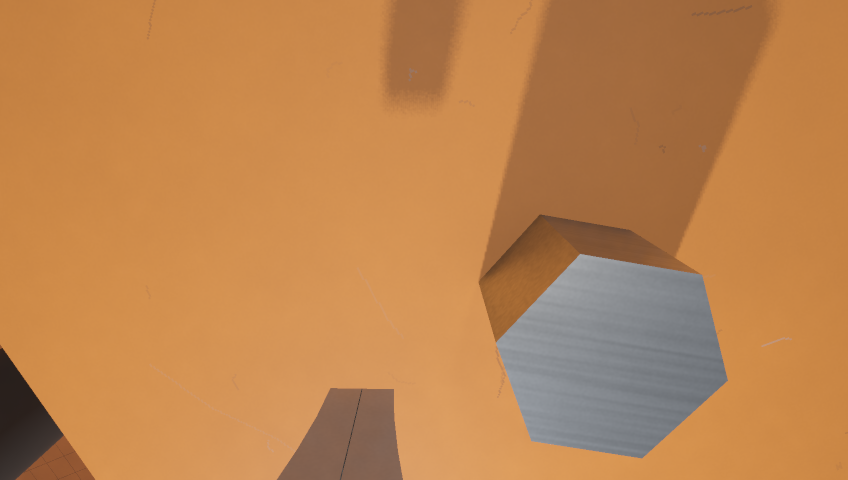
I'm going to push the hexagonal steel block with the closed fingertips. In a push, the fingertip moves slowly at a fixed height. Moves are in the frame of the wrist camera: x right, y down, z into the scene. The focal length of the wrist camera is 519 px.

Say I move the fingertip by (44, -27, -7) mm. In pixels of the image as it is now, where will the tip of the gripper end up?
(565, 283)

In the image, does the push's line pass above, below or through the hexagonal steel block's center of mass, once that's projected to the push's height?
Above it

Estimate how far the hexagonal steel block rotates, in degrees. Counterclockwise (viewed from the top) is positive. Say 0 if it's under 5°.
-39
